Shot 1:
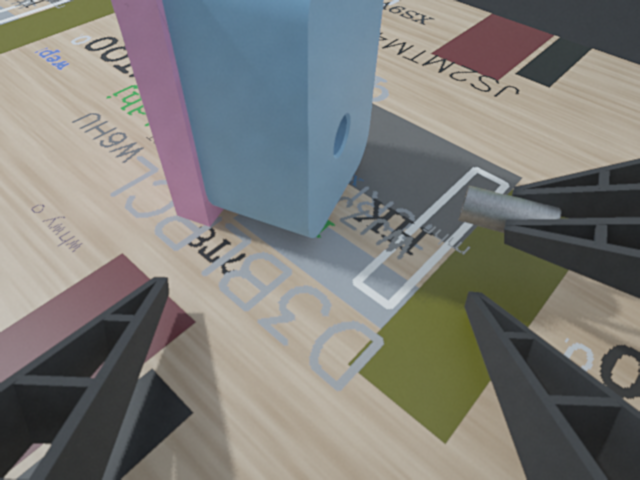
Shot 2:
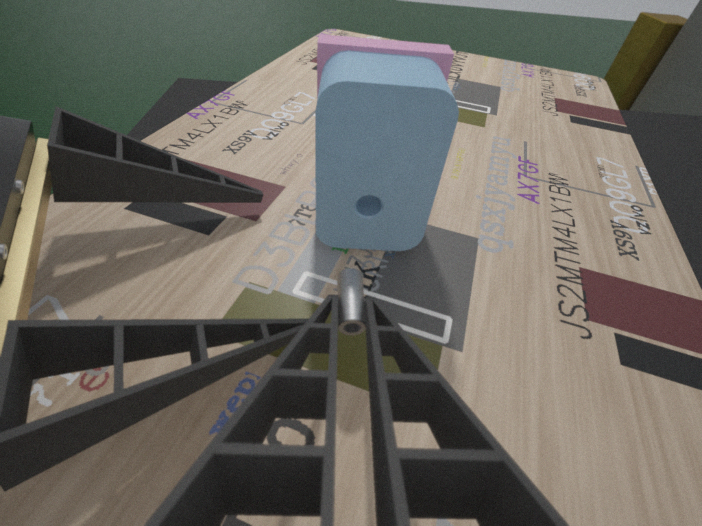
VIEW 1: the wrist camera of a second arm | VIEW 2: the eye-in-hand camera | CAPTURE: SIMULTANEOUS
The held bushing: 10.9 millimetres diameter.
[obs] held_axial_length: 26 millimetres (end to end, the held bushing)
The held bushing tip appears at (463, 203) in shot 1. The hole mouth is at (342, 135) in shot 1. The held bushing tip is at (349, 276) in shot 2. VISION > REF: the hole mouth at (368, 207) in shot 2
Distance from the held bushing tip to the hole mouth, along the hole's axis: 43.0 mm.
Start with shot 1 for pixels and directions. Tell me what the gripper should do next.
Move the held bushing 9.8 mm toward the top of the picture and 3.5 mm further from the camera. Then guide it straight in.
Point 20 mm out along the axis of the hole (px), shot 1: (401, 152)
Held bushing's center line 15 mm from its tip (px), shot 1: (514, 216)
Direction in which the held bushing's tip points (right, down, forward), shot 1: [-0.94, -0.28, 0.22]
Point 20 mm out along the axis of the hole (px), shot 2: (370, 233)
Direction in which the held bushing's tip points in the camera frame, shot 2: [-0.04, -0.73, 0.69]
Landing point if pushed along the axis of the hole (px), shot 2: (350, 214)
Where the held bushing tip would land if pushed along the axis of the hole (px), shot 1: (331, 164)
